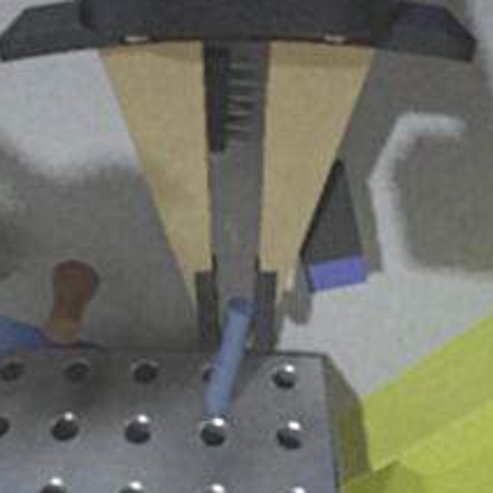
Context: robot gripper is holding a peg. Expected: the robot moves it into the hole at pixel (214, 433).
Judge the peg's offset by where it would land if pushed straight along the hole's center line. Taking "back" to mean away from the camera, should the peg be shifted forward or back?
forward

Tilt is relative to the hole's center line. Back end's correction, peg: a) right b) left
b

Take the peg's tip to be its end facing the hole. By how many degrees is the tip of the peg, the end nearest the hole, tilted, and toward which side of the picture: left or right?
6.7° to the left

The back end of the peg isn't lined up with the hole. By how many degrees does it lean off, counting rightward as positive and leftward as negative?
+6.7°

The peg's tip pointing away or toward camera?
toward

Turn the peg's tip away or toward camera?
away

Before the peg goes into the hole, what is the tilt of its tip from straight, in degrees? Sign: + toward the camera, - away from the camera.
+5.9°
